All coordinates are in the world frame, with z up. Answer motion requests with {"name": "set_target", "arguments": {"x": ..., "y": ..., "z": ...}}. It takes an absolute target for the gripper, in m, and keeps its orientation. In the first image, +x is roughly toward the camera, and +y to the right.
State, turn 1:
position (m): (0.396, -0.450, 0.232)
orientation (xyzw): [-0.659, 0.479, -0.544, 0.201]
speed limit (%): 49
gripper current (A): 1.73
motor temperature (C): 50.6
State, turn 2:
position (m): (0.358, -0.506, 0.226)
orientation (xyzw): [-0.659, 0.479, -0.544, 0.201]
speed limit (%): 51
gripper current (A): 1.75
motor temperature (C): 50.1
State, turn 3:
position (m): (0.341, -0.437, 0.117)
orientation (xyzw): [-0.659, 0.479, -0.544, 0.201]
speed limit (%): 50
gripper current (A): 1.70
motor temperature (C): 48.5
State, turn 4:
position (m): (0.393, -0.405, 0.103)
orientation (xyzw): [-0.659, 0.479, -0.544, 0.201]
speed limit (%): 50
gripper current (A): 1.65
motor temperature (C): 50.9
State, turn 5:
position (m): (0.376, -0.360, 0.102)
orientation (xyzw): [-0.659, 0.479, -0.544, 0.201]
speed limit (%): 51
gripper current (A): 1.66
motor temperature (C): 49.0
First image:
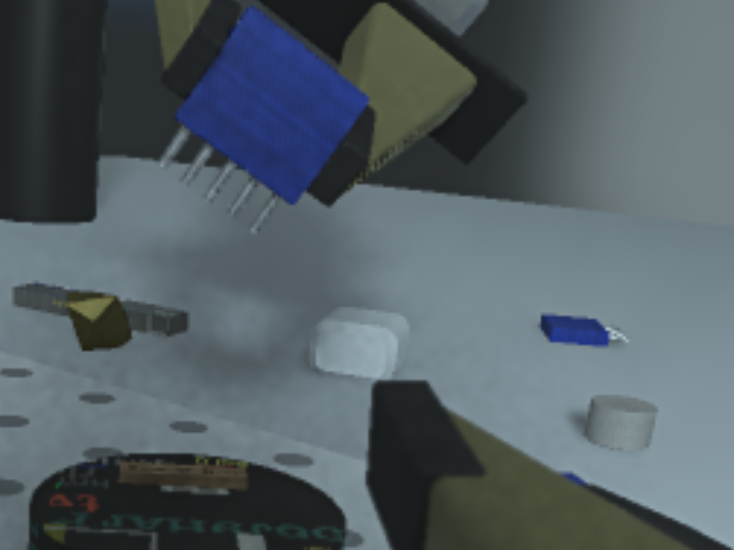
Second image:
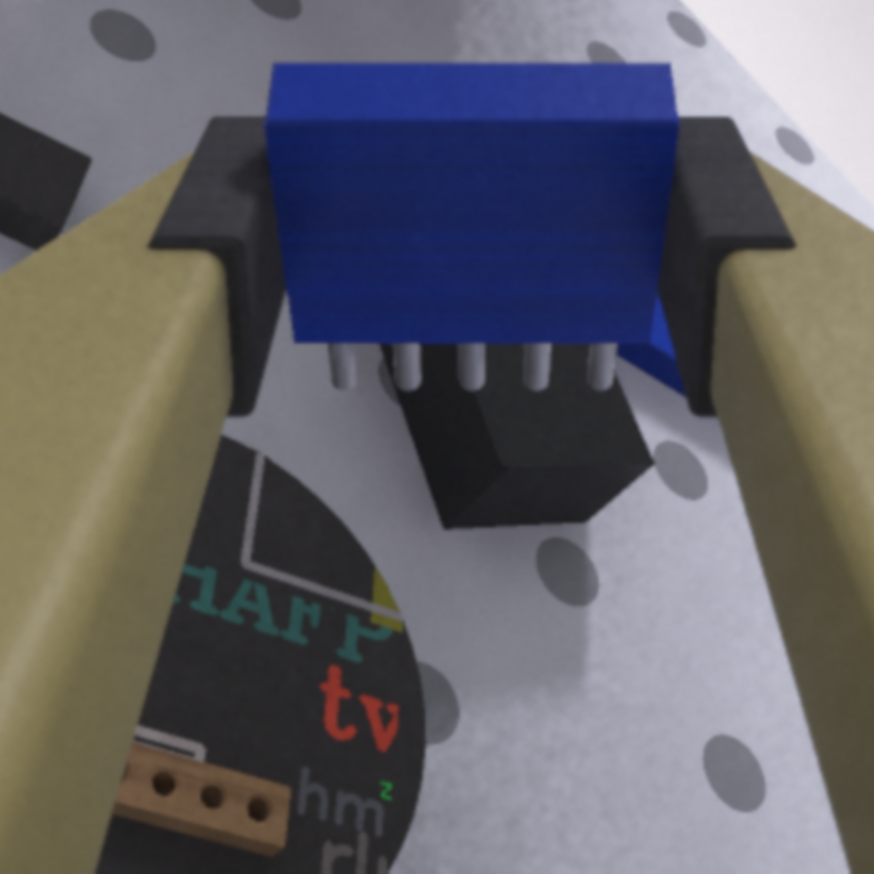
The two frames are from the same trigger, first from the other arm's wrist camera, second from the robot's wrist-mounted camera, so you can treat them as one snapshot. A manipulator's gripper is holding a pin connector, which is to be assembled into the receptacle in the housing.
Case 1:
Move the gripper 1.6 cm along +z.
{"name": "set_target", "arguments": {"x": 0.376, "y": -0.360, "z": 0.118}}

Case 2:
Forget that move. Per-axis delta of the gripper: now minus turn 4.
(-0.017, 0.045, -0.001)

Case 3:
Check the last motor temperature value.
49.0 C
